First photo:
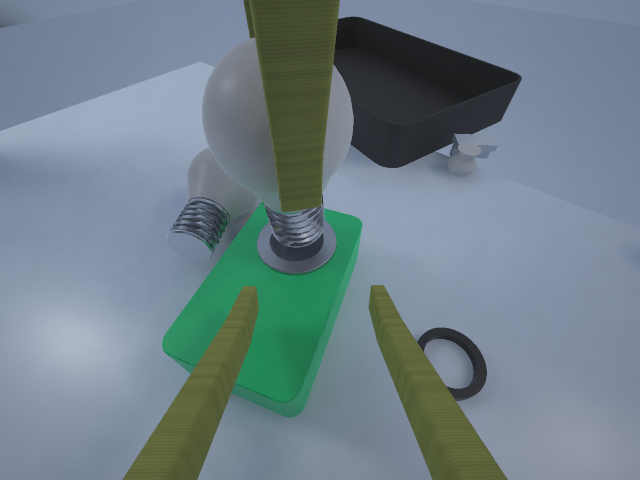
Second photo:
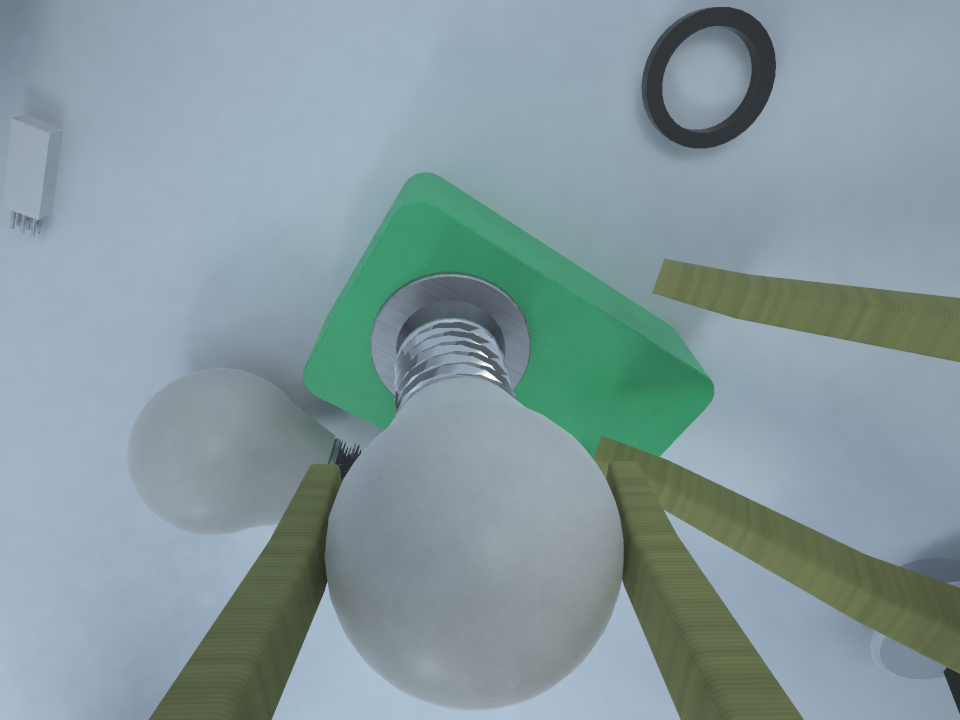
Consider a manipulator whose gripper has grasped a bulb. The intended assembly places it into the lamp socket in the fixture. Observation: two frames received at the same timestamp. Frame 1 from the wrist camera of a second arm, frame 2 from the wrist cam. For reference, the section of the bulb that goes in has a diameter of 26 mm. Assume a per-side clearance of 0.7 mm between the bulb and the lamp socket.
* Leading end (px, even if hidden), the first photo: (298, 226)
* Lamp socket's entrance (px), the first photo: (296, 239)
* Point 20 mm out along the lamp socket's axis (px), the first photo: (293, 211)
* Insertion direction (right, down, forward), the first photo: [0.00, 0.64, 0.77]
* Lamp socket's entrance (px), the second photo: (451, 350)
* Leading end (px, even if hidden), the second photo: (449, 363)
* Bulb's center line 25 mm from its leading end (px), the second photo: (458, 428)
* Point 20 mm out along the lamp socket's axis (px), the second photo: (450, 392)
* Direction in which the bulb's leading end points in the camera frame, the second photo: [-0.13, -0.53, 0.84]
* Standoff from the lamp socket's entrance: 9.0 mm
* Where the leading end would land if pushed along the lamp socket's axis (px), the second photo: (449, 345)
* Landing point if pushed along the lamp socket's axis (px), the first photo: (299, 238)
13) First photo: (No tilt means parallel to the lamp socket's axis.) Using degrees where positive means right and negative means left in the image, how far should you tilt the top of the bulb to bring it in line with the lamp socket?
3.0°
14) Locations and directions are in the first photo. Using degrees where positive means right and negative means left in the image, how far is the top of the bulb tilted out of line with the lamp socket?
-3.0°
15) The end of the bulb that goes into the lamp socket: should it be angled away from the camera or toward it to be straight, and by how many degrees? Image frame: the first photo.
Toward the camera, 5.3°
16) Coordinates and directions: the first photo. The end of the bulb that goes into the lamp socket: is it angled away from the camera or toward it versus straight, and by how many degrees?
Away from the camera, 5.3°
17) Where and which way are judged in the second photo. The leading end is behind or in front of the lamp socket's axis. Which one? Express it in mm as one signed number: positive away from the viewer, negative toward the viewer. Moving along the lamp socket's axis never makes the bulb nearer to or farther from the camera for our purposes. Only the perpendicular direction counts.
-1.4
